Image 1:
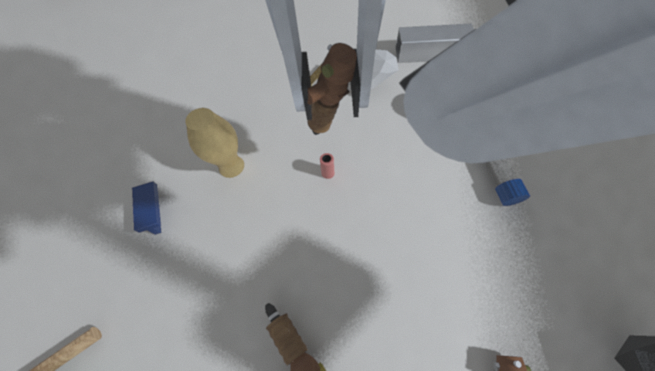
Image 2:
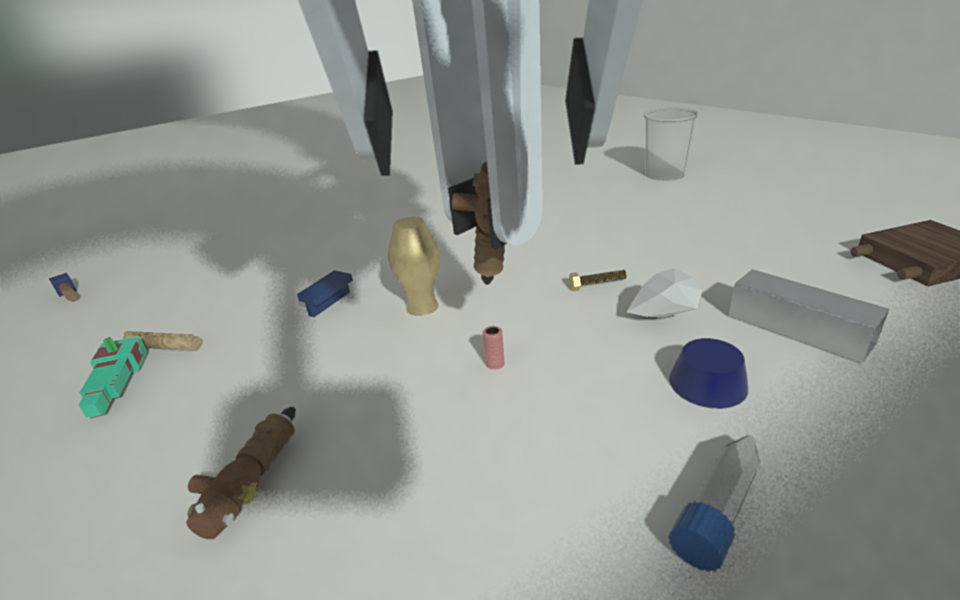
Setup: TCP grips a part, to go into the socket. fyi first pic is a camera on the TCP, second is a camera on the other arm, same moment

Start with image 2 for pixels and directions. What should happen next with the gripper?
Swing the part's back end 7° to the left and 15° away from the viewer, pivoting on its tip. Shift the part 0.5 mm to the right and 6.6 mm toward the viewer. Then slide it straight in.
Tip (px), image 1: [315, 133]
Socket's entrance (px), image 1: [326, 158]
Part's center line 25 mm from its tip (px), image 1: [324, 106]
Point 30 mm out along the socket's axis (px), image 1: [323, 129]
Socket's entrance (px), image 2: [492, 330]
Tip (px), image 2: [486, 282]
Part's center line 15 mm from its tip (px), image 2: [489, 257]
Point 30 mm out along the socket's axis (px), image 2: [487, 273]
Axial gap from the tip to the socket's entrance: 21.6 mm
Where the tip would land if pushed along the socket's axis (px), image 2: [490, 323]
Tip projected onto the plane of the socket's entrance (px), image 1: [318, 153]
